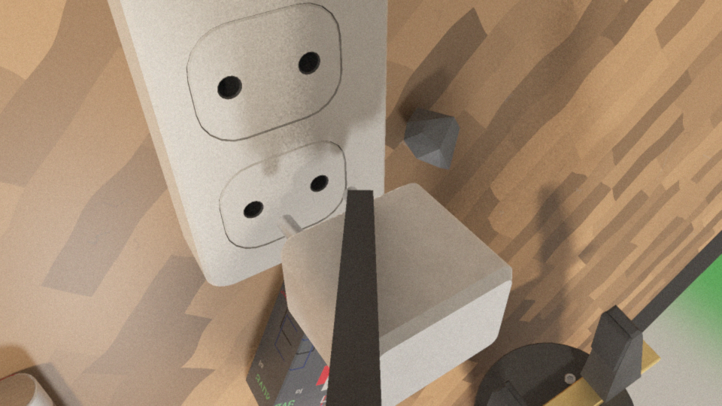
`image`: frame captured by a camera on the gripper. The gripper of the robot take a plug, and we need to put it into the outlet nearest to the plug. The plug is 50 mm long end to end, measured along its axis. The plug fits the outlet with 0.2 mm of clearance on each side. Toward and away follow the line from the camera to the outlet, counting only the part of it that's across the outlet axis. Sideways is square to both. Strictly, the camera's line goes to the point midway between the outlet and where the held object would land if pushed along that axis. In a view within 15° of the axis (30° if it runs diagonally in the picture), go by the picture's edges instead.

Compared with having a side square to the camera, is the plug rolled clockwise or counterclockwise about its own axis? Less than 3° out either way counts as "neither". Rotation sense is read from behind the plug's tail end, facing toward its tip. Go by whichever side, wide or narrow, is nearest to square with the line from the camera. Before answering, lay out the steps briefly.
Across its tip, its midline runs from (276, 223) to (355, 189)
Square to the camera, that would run from (282, 236) to (351, 175)
So it's rolled about 27° clockwise
Answer: clockwise
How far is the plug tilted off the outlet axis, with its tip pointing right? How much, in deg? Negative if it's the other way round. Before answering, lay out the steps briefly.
Tip at (316, 205)
50 mm back along its center line: (442, 347)
If it were straight, that would be at (433, 352)
The difference has a component of 10.7 px right
At about 4.98 px/mm, that's 10.7 / 4.98 = 2.1 mm
Its tail end leans asin(2.1 / 50) = 2° that way, so its tip points left
Answer: -2
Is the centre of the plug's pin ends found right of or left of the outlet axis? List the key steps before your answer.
Tip at (316, 205), outlet at (287, 196)
Gap along the axis ≈ 8.5 mm
Pushed straight in, it lands at (301, 187)
Its miss has a component of 17.3 px right
Scale that way ≈ 3.84 px/mm
Offset = 17.3 / 3.84 = 4.5 mm
Answer: right
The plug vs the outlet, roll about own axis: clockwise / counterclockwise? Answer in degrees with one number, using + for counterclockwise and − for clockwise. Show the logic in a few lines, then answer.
Across its tip, its midline runs from (276, 223) to (355, 189)
Matched to the outlet, that would run from (276, 224) to (355, 188)
So it's rolled about 1° clockwise
Answer: -1
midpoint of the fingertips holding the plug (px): (360, 246)
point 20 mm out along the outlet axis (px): (323, 244)
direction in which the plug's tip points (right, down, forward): [-0.56, -0.57, 0.61]
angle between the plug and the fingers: 34°
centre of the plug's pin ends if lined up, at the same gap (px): (301, 215)
